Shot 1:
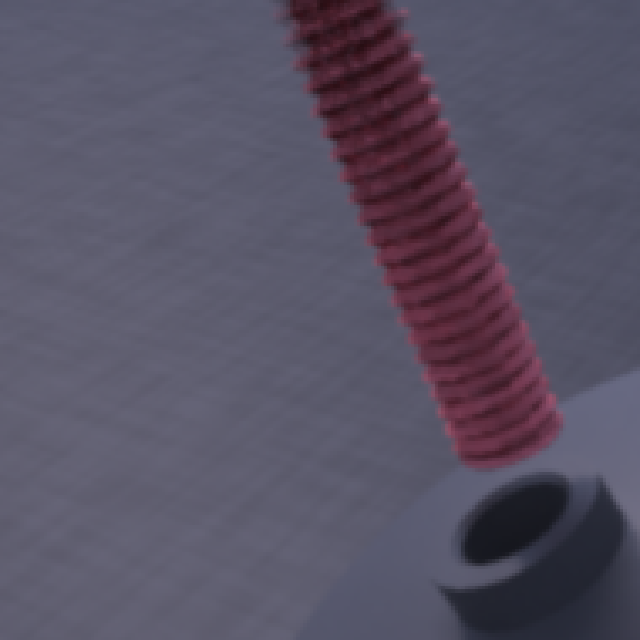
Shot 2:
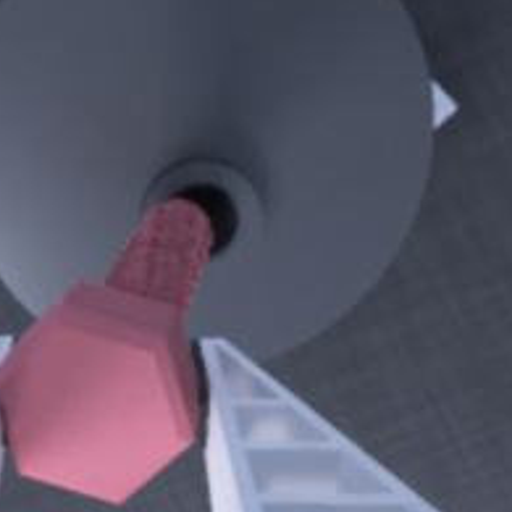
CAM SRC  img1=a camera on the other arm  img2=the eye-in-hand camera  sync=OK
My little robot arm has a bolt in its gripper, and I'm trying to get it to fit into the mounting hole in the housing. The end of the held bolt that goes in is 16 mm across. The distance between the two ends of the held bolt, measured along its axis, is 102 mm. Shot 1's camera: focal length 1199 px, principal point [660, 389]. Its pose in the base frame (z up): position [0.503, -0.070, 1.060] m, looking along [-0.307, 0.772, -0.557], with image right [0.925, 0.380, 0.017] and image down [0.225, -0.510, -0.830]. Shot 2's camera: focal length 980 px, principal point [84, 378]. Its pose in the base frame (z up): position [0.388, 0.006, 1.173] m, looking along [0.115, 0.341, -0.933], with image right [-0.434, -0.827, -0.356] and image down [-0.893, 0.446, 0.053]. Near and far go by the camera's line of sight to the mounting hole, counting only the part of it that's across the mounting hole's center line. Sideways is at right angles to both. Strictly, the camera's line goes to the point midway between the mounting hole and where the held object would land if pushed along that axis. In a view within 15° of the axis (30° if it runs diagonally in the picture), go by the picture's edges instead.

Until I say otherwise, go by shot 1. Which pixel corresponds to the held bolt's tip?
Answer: [512, 442]

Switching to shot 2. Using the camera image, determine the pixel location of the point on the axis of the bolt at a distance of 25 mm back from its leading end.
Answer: [162, 262]

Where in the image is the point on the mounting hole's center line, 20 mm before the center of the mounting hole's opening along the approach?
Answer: [208, 244]

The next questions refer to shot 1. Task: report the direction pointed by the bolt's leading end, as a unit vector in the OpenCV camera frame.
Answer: [0.29, 0.87, 0.40]

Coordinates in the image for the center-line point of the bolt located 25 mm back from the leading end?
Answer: [448, 282]

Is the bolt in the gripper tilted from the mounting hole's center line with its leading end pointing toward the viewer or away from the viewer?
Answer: Toward

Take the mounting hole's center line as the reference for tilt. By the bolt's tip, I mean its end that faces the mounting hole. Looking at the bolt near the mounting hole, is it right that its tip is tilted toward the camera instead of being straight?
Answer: Yes

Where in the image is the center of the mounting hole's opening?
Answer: [510, 517]

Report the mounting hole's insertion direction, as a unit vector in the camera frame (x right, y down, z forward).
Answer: [0.43, 0.78, 0.46]

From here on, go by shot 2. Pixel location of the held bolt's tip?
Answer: [177, 233]

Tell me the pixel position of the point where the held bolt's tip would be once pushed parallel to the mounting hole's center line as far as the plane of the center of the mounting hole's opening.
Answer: [175, 224]

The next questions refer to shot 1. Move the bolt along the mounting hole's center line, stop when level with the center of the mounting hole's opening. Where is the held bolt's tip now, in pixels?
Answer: [542, 489]

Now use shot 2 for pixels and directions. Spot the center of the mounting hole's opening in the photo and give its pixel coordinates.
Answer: [201, 222]

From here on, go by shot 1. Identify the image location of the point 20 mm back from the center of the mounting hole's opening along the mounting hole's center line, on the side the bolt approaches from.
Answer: [439, 409]
